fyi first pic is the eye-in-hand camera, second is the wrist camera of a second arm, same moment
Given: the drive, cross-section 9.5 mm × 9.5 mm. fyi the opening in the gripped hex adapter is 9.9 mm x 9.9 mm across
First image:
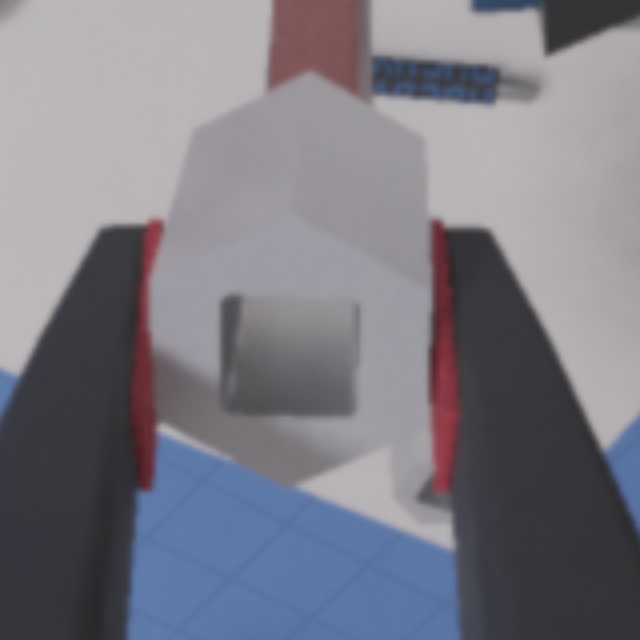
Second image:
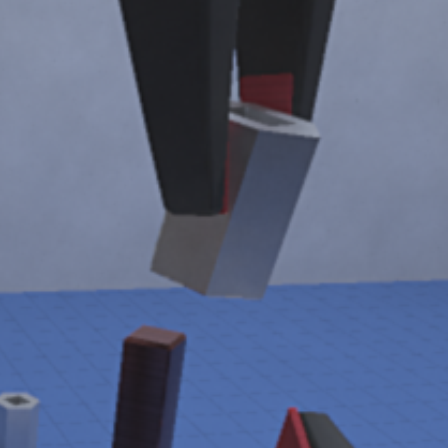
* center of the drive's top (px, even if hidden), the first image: [318, 187]
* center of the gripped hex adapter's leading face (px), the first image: [308, 193]
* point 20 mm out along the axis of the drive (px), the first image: [314, 320]
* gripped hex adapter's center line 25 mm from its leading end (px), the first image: [291, 339]
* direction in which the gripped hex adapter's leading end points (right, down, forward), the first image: [0.04, -0.47, 0.88]
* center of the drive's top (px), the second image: [155, 334]
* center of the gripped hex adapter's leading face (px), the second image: [206, 275]
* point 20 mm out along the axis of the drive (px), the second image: [168, 226]
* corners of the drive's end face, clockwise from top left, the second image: [127, 336], [143, 324], [183, 332], [169, 344]
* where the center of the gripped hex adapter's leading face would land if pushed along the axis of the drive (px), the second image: [196, 344]
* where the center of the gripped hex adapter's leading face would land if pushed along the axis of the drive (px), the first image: [311, 114]
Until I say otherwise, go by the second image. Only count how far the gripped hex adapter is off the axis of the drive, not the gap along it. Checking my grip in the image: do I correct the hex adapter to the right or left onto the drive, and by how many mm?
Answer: Left, 7.5 mm
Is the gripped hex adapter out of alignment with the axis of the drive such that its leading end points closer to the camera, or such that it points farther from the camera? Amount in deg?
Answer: farther, 3 degrees
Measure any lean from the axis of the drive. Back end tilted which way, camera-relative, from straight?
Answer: Toward the camera.
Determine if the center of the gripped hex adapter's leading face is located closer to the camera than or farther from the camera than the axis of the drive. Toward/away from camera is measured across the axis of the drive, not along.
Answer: closer
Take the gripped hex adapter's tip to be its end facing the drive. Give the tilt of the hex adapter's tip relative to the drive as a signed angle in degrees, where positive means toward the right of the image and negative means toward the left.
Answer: -9°
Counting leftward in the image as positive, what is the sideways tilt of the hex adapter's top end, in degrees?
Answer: -9°
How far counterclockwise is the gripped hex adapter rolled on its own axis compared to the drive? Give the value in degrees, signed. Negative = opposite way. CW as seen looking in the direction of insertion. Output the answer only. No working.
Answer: -13
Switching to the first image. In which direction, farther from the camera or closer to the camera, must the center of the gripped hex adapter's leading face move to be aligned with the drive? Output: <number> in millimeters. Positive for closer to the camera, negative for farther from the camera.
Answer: -8.1
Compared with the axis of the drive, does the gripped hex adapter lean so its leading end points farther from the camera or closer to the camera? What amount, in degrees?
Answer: farther, 10 degrees
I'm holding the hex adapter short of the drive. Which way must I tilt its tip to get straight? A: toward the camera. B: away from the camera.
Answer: A
